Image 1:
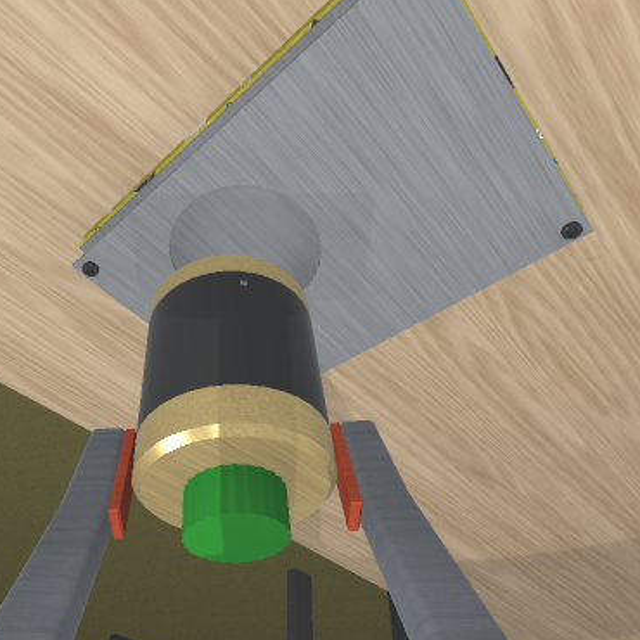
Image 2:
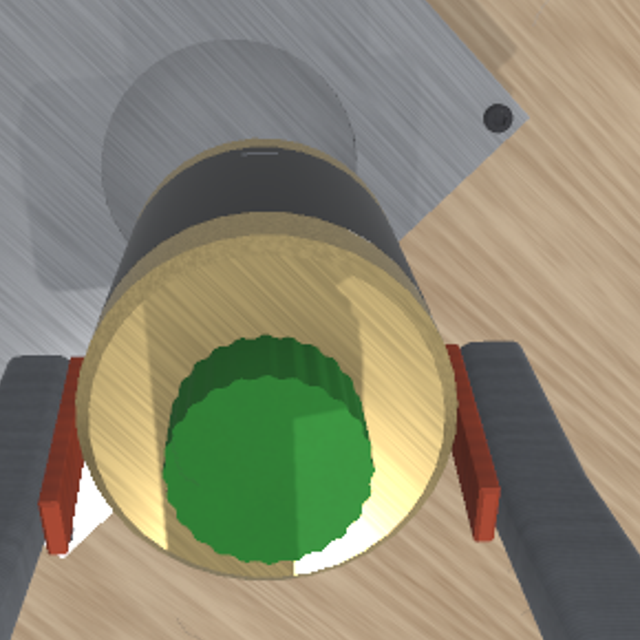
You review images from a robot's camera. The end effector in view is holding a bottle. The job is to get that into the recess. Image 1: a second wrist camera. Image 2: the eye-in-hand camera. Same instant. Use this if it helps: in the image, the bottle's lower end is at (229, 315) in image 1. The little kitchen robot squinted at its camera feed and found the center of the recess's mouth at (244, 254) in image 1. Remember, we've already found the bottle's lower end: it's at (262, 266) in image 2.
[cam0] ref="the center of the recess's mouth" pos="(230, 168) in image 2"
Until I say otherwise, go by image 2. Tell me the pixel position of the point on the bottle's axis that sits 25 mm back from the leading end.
(263, 316)
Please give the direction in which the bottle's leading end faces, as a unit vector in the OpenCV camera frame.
[-0.01, -0.30, 0.95]
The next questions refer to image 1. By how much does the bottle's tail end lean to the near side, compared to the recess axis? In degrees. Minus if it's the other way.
0
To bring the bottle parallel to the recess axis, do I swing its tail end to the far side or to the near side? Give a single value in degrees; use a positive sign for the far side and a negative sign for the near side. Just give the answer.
0
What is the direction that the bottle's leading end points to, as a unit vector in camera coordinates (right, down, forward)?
[-0.02, -0.73, 0.68]
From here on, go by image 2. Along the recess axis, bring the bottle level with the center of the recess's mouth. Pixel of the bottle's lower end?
(241, 205)
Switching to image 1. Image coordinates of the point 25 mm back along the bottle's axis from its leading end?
(231, 374)
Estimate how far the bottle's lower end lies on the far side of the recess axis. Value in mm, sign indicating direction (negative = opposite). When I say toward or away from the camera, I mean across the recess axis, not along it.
-8.3
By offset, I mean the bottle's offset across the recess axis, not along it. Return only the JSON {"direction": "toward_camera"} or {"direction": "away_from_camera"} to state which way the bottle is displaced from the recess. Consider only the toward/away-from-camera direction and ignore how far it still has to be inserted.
{"direction": "toward_camera"}
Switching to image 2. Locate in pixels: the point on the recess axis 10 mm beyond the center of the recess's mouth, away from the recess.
(234, 179)
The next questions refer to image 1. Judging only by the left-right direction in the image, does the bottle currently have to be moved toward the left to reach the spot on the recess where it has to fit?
No
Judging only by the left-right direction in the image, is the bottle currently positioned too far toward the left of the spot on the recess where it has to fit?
Yes
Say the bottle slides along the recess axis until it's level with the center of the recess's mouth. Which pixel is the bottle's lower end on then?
(238, 234)
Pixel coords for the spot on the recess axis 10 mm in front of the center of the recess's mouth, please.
(243, 270)
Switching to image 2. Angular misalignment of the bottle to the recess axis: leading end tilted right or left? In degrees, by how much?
5° right
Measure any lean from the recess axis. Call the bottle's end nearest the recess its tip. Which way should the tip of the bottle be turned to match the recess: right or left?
Left
